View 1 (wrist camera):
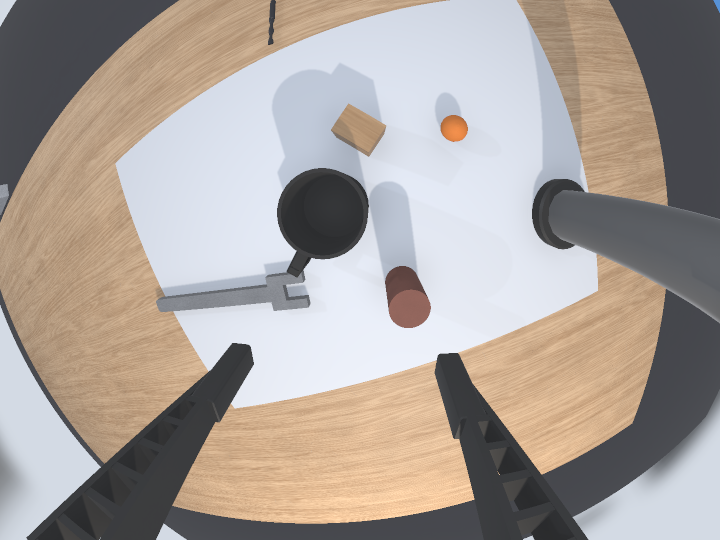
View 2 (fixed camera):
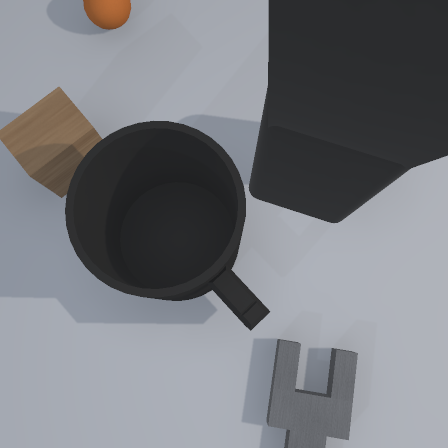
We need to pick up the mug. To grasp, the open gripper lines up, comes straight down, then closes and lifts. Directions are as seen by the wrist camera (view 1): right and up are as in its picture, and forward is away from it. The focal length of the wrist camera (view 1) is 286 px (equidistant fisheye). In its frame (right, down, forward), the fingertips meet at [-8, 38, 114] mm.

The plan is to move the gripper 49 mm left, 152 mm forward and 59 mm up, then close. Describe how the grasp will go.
A finger hits the mug on the way in.

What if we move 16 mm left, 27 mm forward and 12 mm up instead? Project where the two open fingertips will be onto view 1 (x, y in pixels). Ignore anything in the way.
[242, 318] and [392, 326]

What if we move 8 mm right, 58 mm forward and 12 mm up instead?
[297, 309] and [424, 314]

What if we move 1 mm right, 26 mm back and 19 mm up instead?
[225, 322] and [460, 332]

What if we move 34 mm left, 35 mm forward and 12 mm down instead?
[222, 352] and [355, 365]
